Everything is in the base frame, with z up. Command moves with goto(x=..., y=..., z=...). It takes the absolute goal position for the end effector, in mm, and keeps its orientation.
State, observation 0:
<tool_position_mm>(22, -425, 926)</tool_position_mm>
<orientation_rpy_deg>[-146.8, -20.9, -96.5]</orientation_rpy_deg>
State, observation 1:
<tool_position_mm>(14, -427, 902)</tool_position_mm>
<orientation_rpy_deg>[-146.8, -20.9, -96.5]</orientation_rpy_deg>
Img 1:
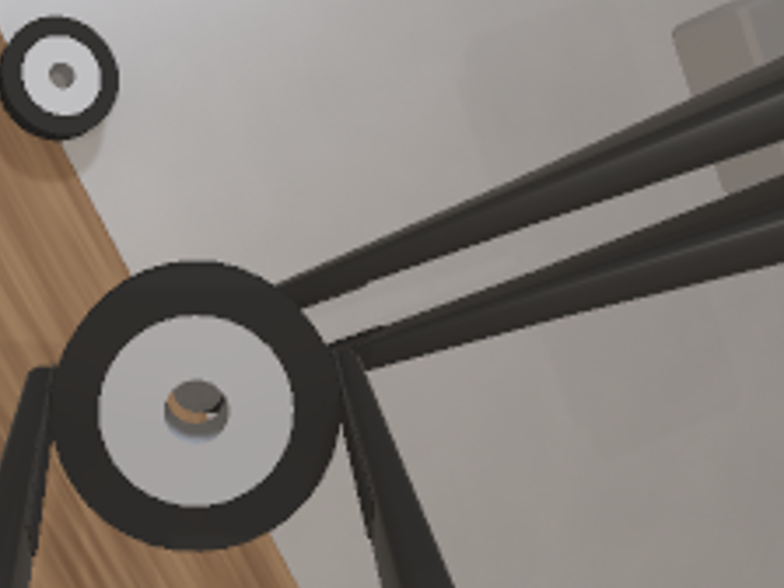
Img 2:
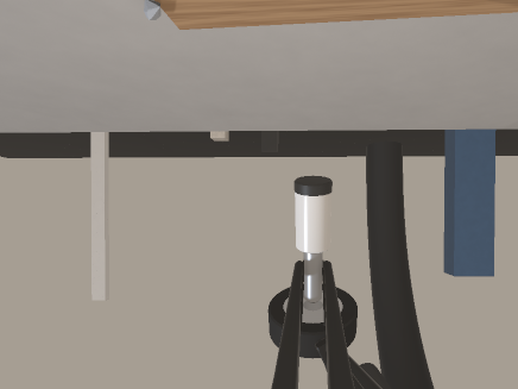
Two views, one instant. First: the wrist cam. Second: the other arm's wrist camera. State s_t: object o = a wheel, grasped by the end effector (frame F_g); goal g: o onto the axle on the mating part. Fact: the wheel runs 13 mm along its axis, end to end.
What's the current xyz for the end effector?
(14, -427, 902)
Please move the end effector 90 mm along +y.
goto(x=14, y=-337, z=902)
